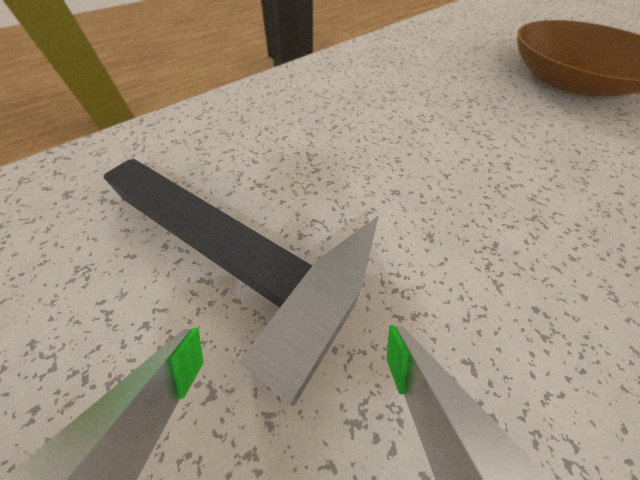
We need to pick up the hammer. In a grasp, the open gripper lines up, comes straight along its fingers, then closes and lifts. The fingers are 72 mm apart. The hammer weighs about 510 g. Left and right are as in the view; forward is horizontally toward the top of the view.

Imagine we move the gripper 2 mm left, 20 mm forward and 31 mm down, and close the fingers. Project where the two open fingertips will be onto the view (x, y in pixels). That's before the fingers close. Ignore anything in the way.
(229, 319) and (365, 317)

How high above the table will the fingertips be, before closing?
8 mm

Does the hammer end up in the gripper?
Yes.
